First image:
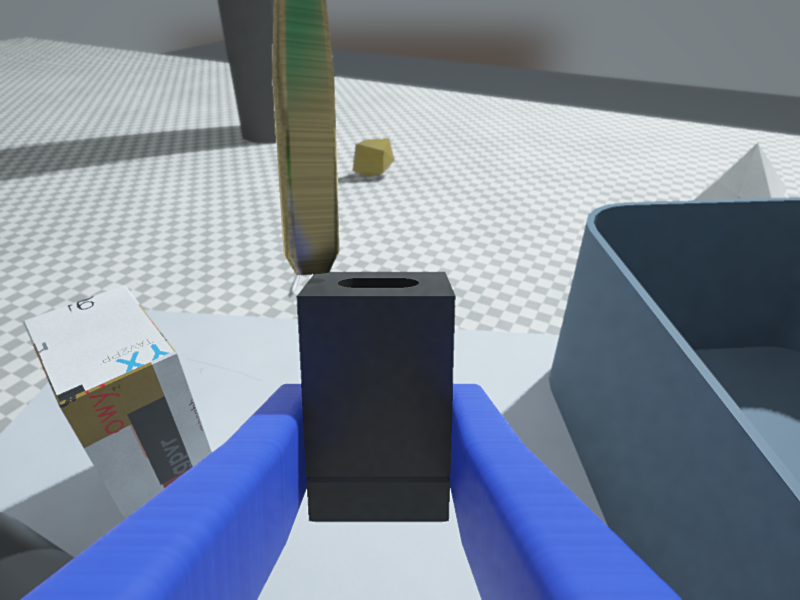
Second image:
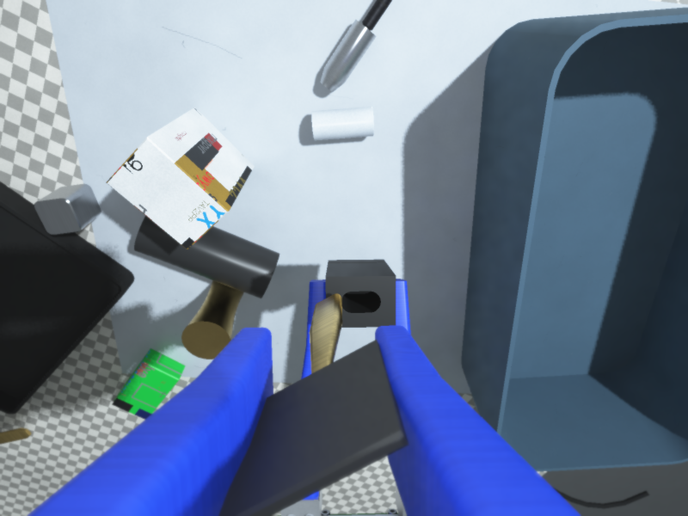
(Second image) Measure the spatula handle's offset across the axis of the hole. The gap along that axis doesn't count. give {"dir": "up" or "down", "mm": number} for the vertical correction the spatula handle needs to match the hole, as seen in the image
{"dir": "down", "mm": 1}
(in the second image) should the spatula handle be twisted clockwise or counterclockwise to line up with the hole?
clockwise
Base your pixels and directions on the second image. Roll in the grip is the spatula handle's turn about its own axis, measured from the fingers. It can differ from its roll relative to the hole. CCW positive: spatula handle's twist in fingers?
+28°
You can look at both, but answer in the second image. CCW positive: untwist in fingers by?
-28°
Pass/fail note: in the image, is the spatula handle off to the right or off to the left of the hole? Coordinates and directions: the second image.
Off to the left
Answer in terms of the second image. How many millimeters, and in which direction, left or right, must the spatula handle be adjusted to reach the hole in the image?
13 mm, right
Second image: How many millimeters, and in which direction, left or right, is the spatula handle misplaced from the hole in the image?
13 mm, left
